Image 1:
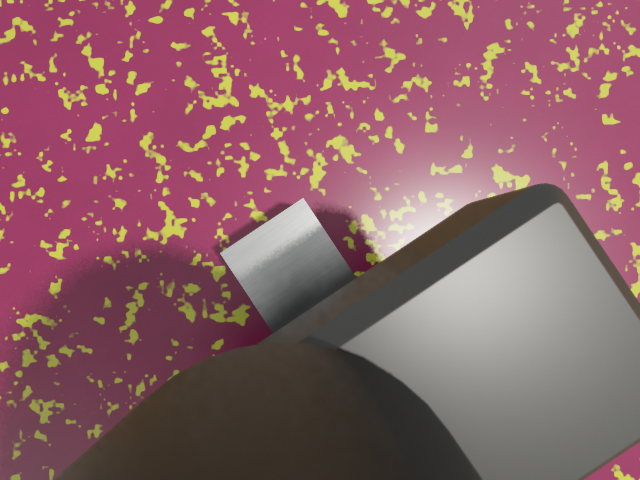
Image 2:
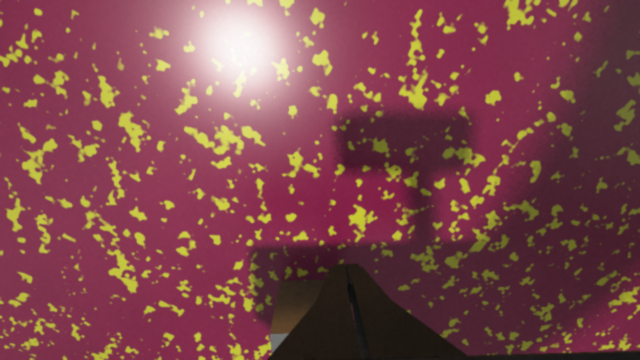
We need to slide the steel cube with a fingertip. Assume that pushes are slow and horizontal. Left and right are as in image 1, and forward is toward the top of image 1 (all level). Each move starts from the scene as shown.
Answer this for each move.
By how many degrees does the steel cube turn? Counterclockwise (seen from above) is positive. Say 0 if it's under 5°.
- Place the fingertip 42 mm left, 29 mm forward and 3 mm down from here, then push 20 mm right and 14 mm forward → -8
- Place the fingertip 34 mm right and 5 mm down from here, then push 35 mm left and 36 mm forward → 0
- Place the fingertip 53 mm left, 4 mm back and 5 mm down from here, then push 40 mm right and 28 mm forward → 6
